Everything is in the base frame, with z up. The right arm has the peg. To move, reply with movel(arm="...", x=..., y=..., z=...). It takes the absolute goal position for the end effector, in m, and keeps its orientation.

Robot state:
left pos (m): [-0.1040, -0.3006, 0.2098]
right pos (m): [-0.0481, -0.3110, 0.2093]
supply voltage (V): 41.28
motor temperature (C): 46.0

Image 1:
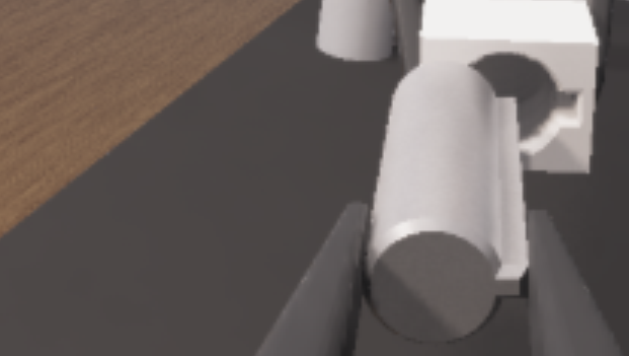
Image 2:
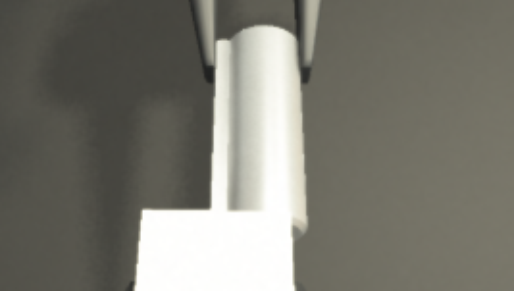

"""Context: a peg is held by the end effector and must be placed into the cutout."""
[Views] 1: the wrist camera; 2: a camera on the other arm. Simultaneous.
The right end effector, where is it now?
[-0.0481, -0.3110, 0.2093]
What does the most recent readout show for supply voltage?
41.28 V
